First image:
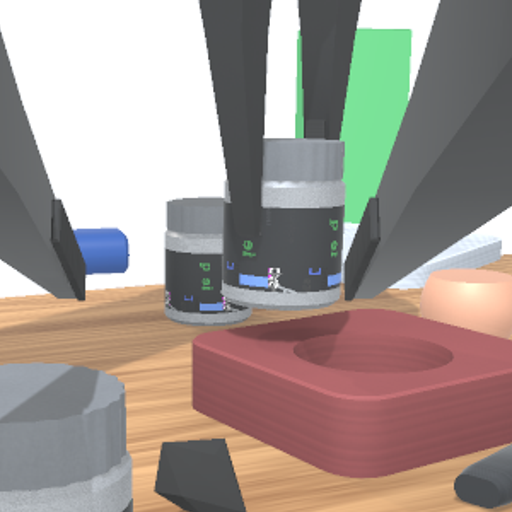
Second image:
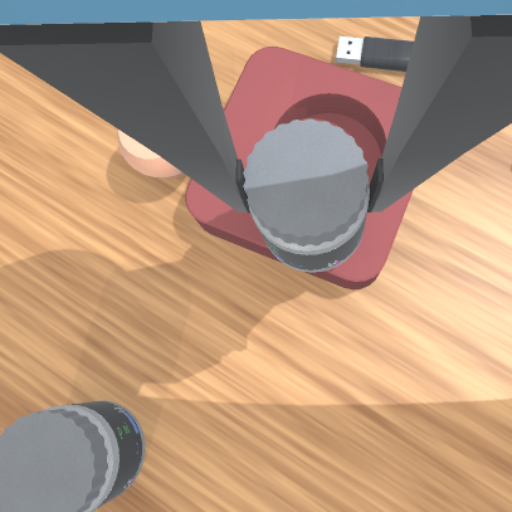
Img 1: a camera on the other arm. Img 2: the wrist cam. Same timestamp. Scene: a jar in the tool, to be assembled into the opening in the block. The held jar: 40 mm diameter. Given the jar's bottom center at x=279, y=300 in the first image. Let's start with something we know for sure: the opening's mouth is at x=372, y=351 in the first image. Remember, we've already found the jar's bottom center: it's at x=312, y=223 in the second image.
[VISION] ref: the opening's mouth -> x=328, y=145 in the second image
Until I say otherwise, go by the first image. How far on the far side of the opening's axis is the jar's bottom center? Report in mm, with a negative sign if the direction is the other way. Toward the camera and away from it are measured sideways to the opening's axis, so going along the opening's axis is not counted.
23
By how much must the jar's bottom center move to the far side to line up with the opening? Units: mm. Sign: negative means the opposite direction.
-23
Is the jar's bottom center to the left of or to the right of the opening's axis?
left
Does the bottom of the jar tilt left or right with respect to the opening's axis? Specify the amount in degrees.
left, 1°
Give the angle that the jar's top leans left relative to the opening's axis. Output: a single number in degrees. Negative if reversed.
-1
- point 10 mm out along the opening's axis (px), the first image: x=373, y=321
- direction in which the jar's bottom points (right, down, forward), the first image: [-0.02, 0.98, 0.21]
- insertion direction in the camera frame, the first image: [0.01, 0.97, 0.23]
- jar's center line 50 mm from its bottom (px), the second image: x=305, y=180
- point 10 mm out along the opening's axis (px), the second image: x=328, y=136
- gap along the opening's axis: 11 mm
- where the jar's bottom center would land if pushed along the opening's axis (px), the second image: x=313, y=230
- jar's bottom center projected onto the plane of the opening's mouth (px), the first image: x=279, y=332
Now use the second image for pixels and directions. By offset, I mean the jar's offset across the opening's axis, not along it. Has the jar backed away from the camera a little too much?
No
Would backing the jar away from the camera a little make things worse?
No
